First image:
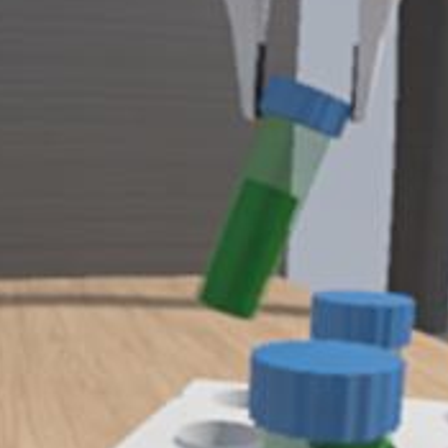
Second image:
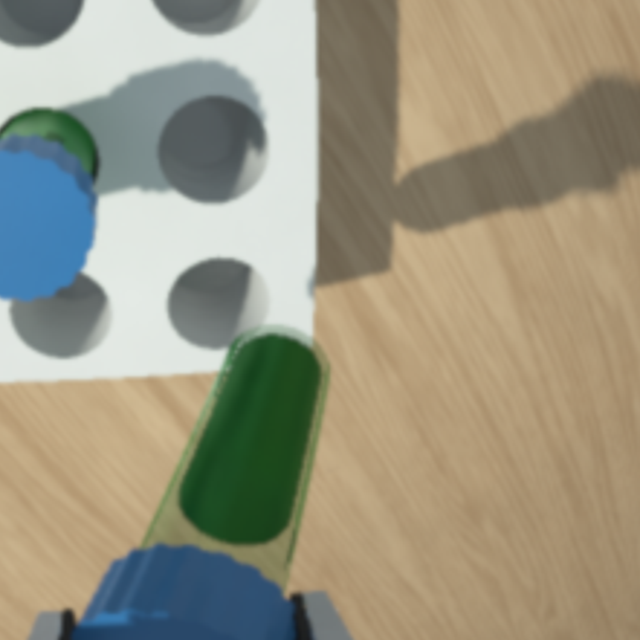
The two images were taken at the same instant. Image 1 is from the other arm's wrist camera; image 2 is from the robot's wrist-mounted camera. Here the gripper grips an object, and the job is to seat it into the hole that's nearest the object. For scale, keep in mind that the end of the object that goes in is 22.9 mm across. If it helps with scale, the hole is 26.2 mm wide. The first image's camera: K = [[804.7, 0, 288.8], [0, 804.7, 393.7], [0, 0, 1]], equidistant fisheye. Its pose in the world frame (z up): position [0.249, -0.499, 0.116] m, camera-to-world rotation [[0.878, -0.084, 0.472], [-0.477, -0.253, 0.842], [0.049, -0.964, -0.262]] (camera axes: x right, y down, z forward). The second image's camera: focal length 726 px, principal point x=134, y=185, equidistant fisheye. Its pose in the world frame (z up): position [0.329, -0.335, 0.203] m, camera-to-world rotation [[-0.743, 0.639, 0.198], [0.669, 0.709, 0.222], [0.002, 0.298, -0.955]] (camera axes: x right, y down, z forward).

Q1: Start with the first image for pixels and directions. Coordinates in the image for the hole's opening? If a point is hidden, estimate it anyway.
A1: x=248, y=399

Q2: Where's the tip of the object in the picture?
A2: x=225, y=307

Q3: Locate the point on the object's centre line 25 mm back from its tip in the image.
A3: x=252, y=239

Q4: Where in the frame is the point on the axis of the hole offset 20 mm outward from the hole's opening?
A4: x=250, y=342

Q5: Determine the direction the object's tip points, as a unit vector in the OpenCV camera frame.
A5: [-0.37, 0.88, 0.28]

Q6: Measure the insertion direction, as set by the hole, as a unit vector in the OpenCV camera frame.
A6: [-0.05, 0.96, 0.26]

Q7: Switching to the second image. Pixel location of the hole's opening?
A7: x=218, y=304

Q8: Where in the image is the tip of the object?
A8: x=277, y=368

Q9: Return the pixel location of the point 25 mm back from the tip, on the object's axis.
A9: x=256, y=439

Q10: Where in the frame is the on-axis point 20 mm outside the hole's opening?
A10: x=228, y=344

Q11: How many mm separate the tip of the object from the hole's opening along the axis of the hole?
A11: 31.1 mm

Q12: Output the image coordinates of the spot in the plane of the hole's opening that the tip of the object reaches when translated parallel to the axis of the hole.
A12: x=256, y=303

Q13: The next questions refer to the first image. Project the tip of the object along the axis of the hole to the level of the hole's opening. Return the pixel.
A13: x=222, y=396

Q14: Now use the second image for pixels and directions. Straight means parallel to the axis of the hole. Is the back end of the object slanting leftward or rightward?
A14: It slants leftward.

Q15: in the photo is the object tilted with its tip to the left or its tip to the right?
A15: right

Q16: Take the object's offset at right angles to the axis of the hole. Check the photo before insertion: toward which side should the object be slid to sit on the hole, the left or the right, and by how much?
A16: The left, 9.0 mm

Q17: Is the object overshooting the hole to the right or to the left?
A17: right

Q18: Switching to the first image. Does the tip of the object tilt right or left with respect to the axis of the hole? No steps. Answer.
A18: Left

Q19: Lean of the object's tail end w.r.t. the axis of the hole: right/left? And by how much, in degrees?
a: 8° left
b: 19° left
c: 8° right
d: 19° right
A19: d
